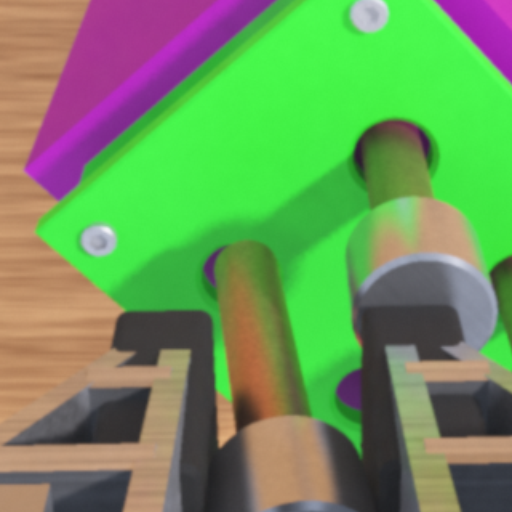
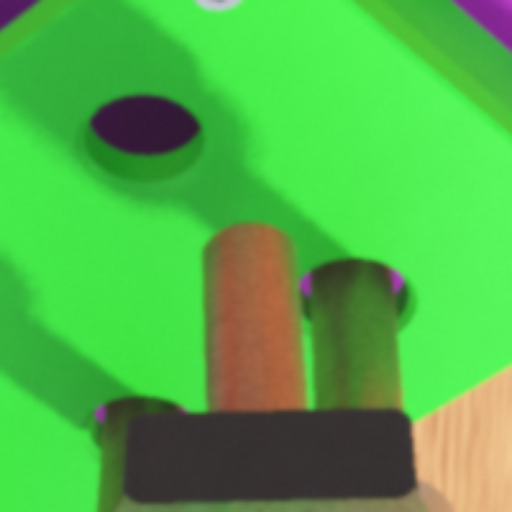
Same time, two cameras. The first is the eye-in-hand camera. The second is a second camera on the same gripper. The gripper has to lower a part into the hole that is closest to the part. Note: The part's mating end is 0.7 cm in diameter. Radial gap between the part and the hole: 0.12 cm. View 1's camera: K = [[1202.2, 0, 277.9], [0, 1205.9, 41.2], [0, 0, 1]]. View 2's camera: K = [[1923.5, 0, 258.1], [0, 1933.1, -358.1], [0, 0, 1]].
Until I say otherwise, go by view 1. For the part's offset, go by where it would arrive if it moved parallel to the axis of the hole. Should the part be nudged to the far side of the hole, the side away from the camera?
Yes
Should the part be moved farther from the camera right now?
Yes
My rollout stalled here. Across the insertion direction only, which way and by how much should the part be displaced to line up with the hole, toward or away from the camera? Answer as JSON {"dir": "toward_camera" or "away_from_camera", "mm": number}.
{"dir": "away_from_camera", "mm": 8.1}
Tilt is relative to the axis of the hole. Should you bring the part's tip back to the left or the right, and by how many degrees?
The right, 6°
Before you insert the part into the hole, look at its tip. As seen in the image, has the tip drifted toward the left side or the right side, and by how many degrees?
The left side, 6 degrees
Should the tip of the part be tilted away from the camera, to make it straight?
No
